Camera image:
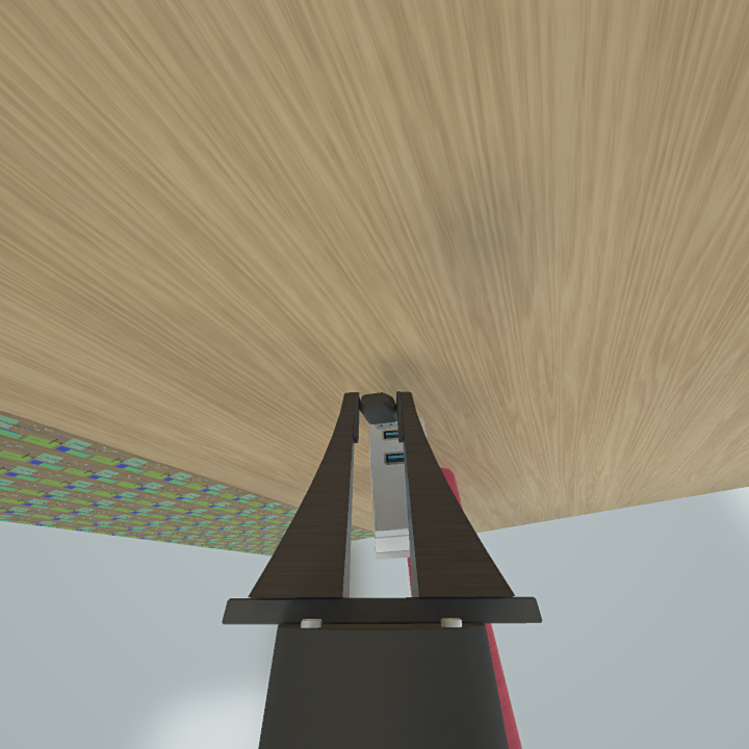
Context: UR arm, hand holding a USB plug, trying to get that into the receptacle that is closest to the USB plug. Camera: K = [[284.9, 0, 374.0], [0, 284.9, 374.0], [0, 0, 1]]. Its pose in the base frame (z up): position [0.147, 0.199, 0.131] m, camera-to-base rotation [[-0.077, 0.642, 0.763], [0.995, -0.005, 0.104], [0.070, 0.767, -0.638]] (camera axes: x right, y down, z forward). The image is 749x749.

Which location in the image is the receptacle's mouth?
(394, 434)
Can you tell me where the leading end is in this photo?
(387, 424)
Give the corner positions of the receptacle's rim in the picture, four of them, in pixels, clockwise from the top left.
(383, 431), (404, 429), (405, 437), (383, 438)
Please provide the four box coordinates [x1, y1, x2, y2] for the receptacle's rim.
[383, 429, 405, 438]
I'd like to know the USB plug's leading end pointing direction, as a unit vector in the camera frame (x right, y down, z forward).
[0.23, 0.49, 0.84]
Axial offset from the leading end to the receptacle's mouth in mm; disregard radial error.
10.4 mm
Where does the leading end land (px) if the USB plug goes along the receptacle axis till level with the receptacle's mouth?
(387, 433)
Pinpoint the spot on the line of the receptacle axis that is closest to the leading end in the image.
(395, 425)
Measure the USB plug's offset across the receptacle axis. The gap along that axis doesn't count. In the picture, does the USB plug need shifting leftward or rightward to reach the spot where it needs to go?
It needs shifting rightward.
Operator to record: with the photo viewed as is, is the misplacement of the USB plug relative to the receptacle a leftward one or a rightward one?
Leftward
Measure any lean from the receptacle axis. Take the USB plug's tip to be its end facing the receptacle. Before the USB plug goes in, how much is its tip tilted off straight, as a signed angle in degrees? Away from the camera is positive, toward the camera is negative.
+10°
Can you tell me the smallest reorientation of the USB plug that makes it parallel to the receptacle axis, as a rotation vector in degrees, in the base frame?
[1, -8, -13]
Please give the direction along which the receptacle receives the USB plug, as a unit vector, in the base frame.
[1.00, 0.09, 0.00]
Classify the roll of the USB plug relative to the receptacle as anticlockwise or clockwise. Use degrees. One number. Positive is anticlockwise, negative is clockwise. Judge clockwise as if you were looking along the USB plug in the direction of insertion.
-4
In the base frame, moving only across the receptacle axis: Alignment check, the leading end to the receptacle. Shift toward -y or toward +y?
+y
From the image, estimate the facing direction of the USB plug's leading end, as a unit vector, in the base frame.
[0.94, 0.31, -0.15]
